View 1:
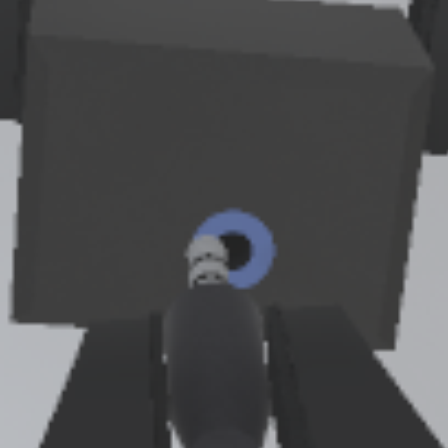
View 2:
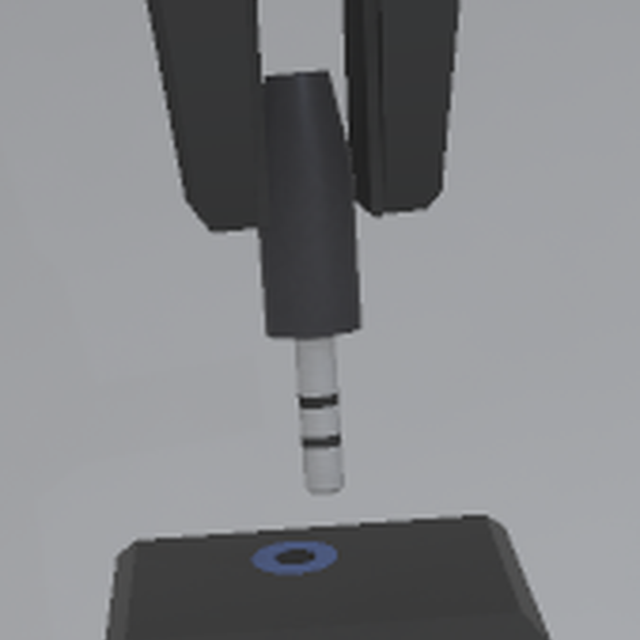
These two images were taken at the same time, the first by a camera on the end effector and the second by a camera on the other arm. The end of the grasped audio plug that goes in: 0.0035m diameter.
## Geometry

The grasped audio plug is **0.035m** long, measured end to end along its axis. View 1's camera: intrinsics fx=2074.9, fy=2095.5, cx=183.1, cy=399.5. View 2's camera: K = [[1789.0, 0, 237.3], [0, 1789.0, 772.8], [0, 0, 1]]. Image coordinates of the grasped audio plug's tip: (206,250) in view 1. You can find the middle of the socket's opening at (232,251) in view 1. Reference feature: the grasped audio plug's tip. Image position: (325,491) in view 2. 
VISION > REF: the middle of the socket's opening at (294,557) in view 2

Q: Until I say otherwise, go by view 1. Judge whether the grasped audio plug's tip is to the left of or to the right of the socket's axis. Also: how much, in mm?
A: Left, 2.4 mm
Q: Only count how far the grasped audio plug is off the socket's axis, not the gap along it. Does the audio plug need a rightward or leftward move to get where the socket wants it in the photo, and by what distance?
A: Rightward, 2.4 mm
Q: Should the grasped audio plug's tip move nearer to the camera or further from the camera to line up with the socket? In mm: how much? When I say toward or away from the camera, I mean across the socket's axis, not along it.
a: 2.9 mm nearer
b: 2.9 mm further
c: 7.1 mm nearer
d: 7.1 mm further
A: b
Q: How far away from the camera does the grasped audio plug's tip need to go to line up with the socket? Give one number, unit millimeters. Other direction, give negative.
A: 2.9
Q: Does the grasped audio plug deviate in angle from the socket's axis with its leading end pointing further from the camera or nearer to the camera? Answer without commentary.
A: Nearer
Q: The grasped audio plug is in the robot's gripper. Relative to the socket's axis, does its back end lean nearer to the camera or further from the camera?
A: Further
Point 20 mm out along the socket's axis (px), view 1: (245,329)
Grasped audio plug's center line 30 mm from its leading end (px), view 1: (221,424)
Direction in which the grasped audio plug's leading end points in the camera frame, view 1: [-0.03, -0.52, 0.86]
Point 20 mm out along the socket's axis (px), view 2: (281,341)
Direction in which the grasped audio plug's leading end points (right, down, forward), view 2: [0.09, 0.93, 0.35]
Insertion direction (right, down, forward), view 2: [0.07, 0.88, 0.47]
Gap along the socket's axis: 6.9 mm
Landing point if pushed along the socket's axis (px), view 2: (329,564)
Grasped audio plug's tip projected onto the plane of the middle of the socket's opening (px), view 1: (203,225)
